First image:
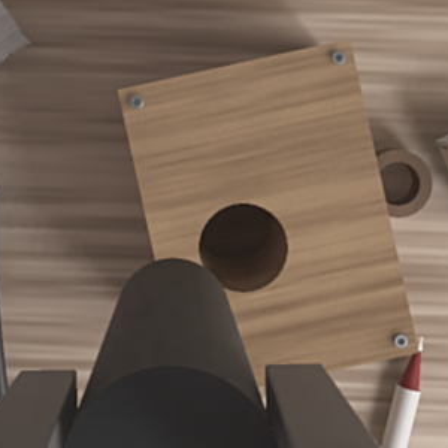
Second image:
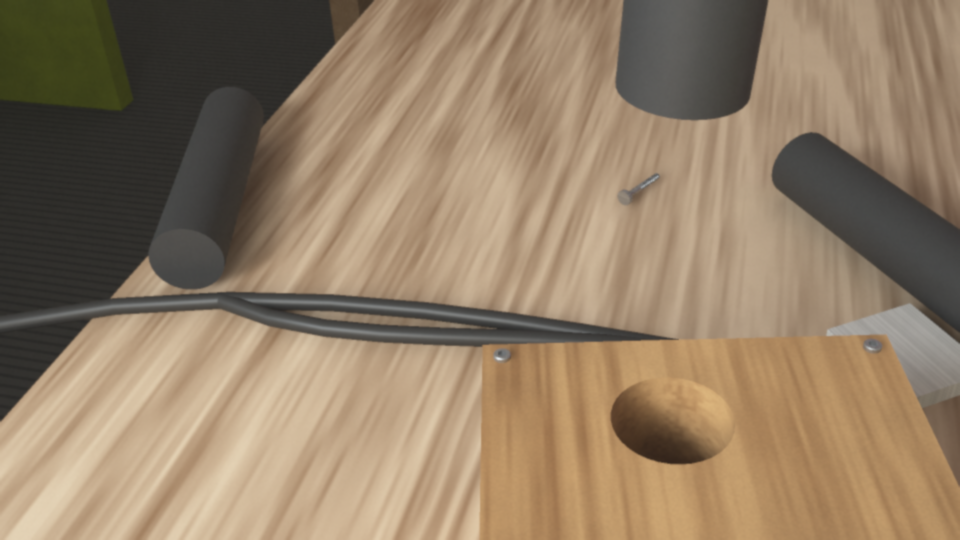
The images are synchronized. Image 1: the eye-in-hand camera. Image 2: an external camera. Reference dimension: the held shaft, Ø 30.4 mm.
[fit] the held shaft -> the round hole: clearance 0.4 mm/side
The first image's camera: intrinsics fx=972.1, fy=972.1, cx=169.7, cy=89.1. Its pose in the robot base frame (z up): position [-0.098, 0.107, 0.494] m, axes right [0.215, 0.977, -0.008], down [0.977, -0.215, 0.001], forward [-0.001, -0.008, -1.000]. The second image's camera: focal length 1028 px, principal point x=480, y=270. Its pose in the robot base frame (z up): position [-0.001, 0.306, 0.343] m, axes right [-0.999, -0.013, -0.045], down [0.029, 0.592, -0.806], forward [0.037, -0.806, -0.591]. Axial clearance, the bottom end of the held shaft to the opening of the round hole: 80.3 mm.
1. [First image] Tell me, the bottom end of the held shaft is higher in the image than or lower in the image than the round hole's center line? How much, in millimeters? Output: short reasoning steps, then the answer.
Tip at x=173, y=315, round hole at x=243, y=247
Gap along the axis ≈ 80.3 mm
Pushed straight in, it lands at x=174, y=261
Its miss has a component of 13.8 px toward the bottom of the picture
Scale that way ≈ 2.87 px/mm
Offset = 13.8 / 2.87 = 4.8 mm
Answer: lower, 4.8 mm

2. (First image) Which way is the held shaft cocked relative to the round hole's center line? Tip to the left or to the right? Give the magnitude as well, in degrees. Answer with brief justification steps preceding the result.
Tip at x=173, y=315
50 mm back along its center line: x=172, y=356
If it were straight, that would be at x=172, y=369
The difference has a component of 0.7 px to the right
At about 4.67 px/mm, that's 0.7 / 4.67 = 0.1 mm
Its rear end leans asin(0.1 / 50) = 0° that way
Answer: 0 degrees

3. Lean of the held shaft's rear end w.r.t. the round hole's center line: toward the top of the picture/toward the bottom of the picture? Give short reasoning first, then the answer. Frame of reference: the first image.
Tip at x=173, y=315
50 mm back along its center line: x=172, y=356
If it were straight, that would be at x=172, y=369
The difference has a component of 13.7 px toward the top of the picture
At about 4.67 px/mm, that's 13.7 / 4.67 = 2.9 mm
Its rear end leans asin(2.9 / 50) = 3° that way, so its tip points toward the bottom of the picture
Answer: up

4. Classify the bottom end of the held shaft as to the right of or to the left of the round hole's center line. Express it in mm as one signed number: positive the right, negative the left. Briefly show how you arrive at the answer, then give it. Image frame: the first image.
Tip at x=173, y=315, round hole at x=243, y=247
Gap along the axis ≈ 80.3 mm
Pushed straight in, it lands at x=174, y=261
Its miss has a component of 68.9 px to the left
Scale that way ≈ 2.87 px/mm
Offset = 68.9 / 2.87 = 24.0 mm
Answer: -24.0

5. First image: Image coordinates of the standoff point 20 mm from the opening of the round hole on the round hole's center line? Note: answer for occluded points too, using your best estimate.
x=247, y=257

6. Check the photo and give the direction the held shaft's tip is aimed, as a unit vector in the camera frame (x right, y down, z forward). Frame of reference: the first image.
[0.01, 0.06, 1.00]

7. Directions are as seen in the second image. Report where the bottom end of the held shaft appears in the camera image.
x=682, y=87

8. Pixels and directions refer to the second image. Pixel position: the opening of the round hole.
x=672, y=419

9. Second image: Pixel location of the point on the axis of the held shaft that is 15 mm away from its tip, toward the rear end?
x=691, y=25

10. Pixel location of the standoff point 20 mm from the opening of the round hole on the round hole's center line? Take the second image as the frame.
x=677, y=359

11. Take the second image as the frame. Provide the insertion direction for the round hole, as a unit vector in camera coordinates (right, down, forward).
[0.05, 0.81, 0.59]

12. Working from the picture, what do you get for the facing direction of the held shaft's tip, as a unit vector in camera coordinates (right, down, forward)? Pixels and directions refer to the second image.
[-0.01, 0.80, 0.60]

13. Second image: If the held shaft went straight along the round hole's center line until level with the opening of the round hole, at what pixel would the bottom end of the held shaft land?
x=661, y=355
